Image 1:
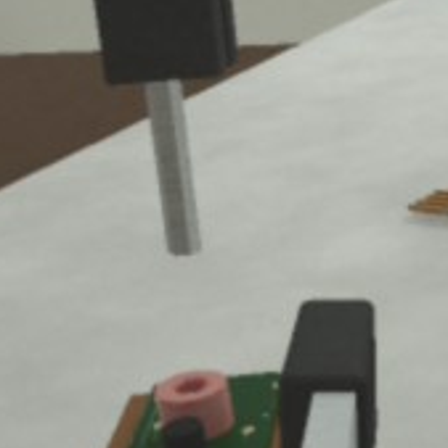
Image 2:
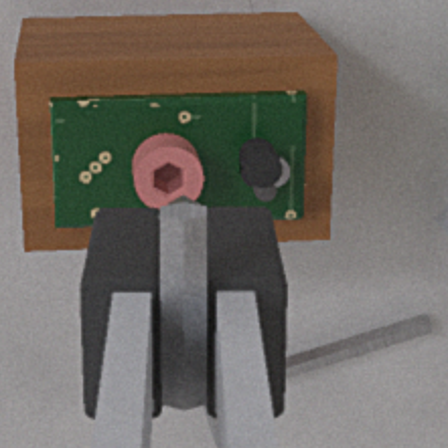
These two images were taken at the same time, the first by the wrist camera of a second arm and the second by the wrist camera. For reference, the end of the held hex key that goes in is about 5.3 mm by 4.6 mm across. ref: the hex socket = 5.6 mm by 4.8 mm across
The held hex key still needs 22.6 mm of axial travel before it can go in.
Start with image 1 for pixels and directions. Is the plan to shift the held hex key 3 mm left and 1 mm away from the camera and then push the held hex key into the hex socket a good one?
Not yet. Swing the held hex key's rear end 3° left and 5° towards the camera, pivoting on its tip. Then make that move, and slide it straight in.
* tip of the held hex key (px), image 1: x=184, y=252
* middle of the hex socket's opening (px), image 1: x=190, y=385
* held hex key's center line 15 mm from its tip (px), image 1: x=172, y=156
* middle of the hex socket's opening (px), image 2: x=169, y=179
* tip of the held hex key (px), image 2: x=183, y=211
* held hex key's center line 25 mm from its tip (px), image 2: x=183, y=277
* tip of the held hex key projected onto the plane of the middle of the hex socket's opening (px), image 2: x=170, y=161
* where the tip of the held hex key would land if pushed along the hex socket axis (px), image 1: x=209, y=384

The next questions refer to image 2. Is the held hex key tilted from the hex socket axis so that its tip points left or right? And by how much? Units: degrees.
5° right

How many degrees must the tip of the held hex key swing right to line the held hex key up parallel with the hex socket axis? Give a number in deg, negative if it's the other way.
-5
